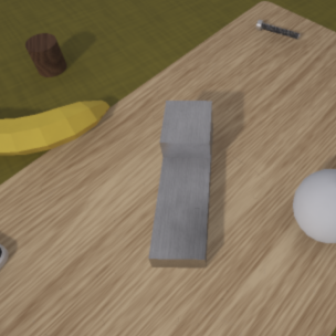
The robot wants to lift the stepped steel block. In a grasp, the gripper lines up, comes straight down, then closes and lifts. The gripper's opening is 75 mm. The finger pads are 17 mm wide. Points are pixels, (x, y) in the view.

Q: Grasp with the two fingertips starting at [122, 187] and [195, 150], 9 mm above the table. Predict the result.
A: A finger hits the stepped steel block on the way in.
